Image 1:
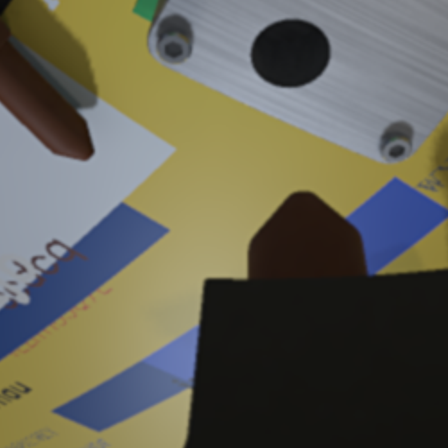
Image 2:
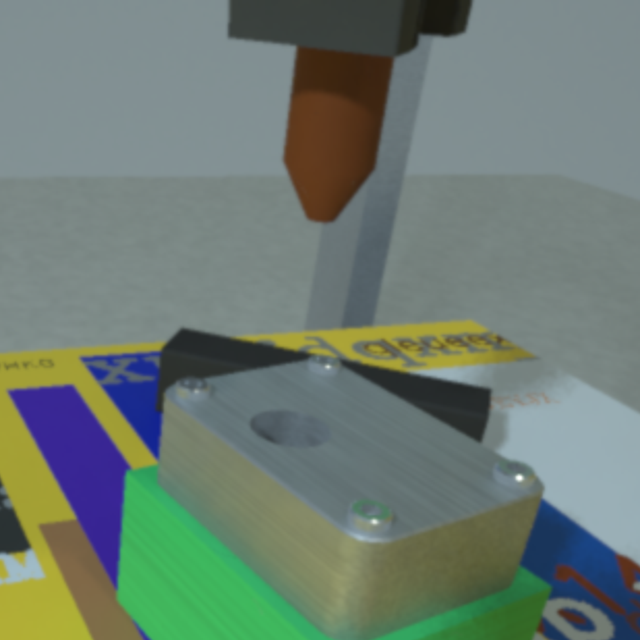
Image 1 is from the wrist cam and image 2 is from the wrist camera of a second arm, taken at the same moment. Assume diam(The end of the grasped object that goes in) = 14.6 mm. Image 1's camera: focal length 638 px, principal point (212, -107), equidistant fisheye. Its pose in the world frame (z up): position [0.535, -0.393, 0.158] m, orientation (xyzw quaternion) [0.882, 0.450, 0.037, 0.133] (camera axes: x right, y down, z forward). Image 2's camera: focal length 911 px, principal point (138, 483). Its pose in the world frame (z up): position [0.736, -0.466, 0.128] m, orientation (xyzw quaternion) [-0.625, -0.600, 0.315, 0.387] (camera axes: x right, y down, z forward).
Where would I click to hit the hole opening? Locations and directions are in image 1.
(290, 54)
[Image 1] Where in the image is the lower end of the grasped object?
(302, 202)
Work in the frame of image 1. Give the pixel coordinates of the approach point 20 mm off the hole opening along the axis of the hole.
(297, 116)
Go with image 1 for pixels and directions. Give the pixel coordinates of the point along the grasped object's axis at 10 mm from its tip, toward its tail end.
(306, 257)
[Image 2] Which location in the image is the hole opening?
(290, 428)
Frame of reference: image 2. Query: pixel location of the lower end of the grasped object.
(320, 218)
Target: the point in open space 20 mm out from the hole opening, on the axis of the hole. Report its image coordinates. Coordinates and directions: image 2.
(308, 325)
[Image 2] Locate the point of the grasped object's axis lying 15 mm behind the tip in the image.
(335, 121)
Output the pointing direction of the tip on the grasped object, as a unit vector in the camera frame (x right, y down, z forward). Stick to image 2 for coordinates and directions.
[-0.04, 0.84, 0.54]
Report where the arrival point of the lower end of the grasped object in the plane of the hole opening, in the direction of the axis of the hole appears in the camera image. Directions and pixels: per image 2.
(285, 430)
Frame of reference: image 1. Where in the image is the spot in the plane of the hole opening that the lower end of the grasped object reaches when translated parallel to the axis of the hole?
(288, 61)
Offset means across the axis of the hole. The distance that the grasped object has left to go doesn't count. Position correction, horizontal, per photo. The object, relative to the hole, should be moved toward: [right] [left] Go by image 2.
Right
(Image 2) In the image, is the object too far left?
Yes
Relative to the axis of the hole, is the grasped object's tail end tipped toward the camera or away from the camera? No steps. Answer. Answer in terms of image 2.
toward
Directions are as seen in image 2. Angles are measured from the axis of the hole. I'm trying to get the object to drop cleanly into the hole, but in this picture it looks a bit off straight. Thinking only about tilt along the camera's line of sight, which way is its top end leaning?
Toward the camera
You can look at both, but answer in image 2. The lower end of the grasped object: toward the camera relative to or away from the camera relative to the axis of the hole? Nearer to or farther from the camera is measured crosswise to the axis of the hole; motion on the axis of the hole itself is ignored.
toward
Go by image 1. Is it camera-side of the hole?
No.
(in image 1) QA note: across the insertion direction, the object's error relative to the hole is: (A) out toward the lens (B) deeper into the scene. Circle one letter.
B
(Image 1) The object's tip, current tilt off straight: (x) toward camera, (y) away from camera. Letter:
x
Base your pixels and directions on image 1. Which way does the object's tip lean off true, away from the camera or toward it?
Toward
